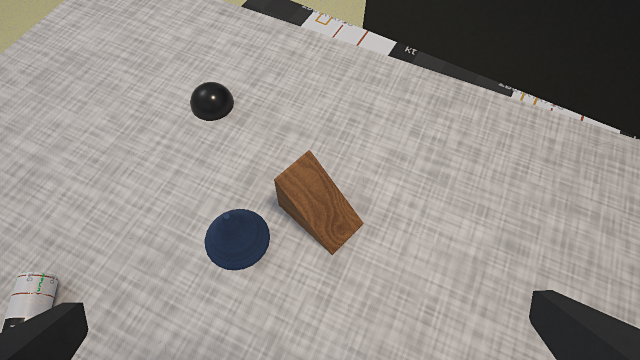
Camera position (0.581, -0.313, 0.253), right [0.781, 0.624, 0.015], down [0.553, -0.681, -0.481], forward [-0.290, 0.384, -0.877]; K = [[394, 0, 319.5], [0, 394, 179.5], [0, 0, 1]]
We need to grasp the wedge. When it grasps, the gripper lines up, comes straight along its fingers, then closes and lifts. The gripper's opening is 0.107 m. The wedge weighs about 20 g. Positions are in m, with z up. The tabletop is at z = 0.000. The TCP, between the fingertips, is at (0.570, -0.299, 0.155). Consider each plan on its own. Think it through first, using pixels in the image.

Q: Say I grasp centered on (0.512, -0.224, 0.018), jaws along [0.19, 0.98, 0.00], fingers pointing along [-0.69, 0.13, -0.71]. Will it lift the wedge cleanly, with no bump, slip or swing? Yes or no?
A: Open fingertips: (250, 251) and (374, 157)
Their height above the table: 0.018 m
Way in: clear.
The fingers overlap it by 0.006 m from their tips.
Width at the pads: 0.031 m
Once gripped, the pads press on it about 5° from head-on.
Weight: about 20 g
Center of mass: (312, 199)
The pads can hold that.
Answer: Yes

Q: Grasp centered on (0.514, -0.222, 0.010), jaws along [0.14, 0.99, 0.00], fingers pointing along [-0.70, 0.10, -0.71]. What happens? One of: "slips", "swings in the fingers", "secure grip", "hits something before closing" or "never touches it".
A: Open fingertips: (259, 258) and (374, 160)
Their height above the table: 0.010 m
Way in: clear.
The fingers overlap it by 0.011 m from their tips.
Width at the pads: 0.031 m
Once gripped, the pads press on it head-on.
Weight: about 20 g
Center of mass: (312, 199)
The pads can hold that.
Answer: secure grip

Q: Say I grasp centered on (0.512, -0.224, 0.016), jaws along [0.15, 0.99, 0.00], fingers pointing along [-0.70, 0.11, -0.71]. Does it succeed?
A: Open fingertips: (253, 255) and (372, 157)
Their height above the table: 0.016 m
Way in: clear.
The fingers overlap it by 0.007 m from their tips.
Width at the pads: 0.030 m
Once gripped, the pads press on it head-on.
Weight: about 20 g
Center of mass: (312, 199)
The pads can hold that.
Answer: Yes

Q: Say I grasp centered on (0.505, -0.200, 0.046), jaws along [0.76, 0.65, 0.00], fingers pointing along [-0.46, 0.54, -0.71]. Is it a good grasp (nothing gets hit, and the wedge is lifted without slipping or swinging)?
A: Open fingertips: (247, 149) and (417, 147)
Their height above the table: 0.046 m
Way in: clear.
Between the pads: nothing. They close 0.007 m to the side of it.
Answer: No

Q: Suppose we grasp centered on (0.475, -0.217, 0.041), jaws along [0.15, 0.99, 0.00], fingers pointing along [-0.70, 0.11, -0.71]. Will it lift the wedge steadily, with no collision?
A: Open fingertips: (210, 195) and (338, 101)
Their height above the table: 0.041 m
Way in: clear.
Between the pads: nothing. They close 0.008 m to the side of it.
Answer: No.

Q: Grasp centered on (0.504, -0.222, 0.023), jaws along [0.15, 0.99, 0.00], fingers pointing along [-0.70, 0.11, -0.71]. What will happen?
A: Open fingertips: (244, 241) and (366, 143)
Their height above the table: 0.023 m
Way in: clear.
The fingers overlap it by 0.006 m from their tips.
Width at the pads: 0.030 m
Once gripped, the pads press on it head-on.
Weight: about 20 g
Center of mass: (312, 199)
The pads can hold that.
Answer: It's held firmly, and lifts cleanly.
